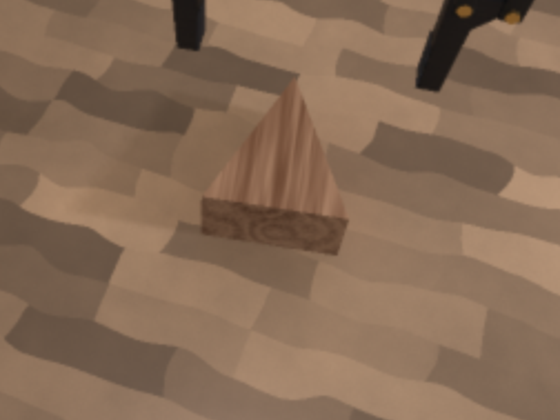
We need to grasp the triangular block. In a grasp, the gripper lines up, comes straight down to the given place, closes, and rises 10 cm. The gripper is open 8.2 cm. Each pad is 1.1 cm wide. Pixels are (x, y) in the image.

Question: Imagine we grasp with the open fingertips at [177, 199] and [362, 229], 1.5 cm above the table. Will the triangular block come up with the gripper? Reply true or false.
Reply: true
